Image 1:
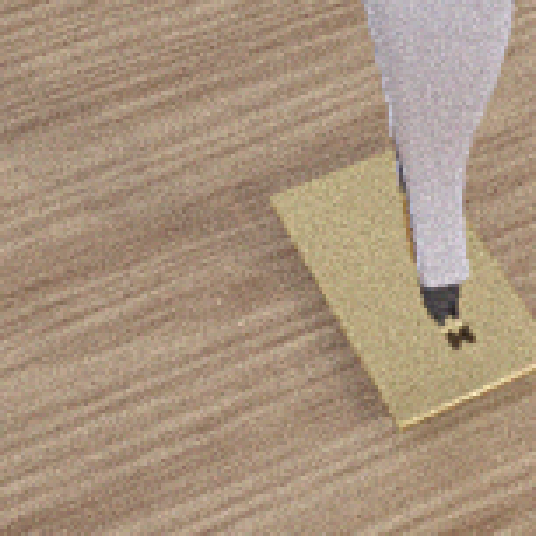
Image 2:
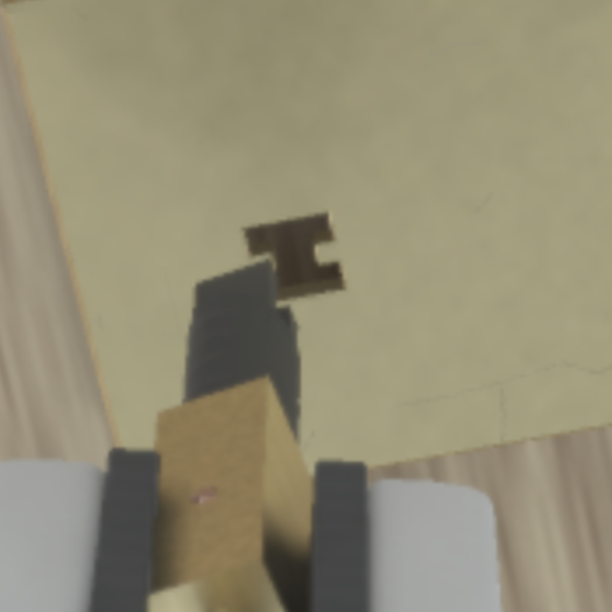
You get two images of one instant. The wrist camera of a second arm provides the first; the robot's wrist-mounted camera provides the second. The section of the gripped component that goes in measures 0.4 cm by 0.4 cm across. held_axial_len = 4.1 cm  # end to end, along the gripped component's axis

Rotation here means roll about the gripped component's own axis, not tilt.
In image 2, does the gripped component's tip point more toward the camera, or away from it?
Away
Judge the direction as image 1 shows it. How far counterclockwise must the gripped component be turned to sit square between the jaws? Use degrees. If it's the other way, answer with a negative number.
-24
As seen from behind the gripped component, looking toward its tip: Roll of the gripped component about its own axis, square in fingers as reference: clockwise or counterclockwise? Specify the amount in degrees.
Counterclockwise, 24°
